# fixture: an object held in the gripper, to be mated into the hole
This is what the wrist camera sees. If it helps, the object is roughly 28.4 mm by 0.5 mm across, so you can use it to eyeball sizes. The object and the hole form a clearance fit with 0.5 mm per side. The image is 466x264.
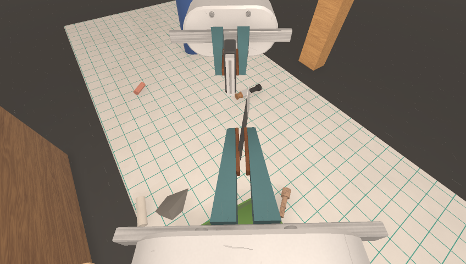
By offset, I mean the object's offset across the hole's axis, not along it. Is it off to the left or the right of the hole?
right
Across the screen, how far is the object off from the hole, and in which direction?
13 mm to the right
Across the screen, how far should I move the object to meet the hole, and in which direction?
13 mm to the left
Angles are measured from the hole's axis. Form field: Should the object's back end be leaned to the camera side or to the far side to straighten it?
The back end should be leaned 14.9° to the camera side.
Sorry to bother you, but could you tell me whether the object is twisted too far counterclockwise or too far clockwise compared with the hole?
Counterclockwise
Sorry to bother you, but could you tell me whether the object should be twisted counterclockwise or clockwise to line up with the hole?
Clockwise
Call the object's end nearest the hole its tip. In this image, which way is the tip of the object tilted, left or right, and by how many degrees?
Right, 11.2 degrees
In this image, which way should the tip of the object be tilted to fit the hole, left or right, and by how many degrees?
Left, 11.2 degrees
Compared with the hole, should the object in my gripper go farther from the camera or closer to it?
It should go closer to the camera.
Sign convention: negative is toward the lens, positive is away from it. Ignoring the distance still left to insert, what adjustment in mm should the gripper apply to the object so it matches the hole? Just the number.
-6
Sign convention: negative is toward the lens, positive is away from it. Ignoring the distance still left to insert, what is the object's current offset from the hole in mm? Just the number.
6
